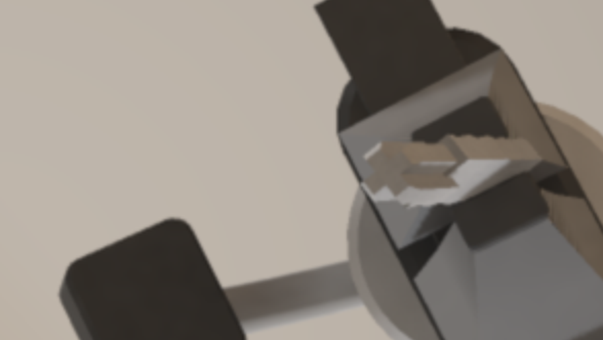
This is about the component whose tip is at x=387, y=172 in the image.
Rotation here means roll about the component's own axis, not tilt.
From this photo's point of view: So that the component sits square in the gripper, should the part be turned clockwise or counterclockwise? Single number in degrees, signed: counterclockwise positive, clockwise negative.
-10
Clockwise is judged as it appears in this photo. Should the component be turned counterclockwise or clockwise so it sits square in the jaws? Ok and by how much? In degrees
10 degrees clockwise
